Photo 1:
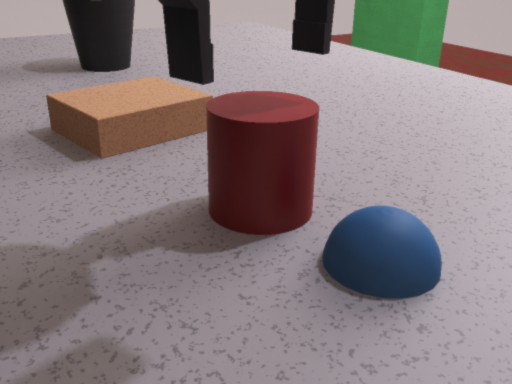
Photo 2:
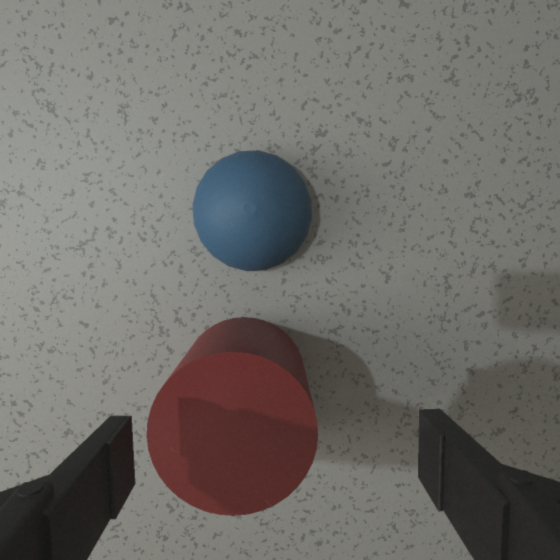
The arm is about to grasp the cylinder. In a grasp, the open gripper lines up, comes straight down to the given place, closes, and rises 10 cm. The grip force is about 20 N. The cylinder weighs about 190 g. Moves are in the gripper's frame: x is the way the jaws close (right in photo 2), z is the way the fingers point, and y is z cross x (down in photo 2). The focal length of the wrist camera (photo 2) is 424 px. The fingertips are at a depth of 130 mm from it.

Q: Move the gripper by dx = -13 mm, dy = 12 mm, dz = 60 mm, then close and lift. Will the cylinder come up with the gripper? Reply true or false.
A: true
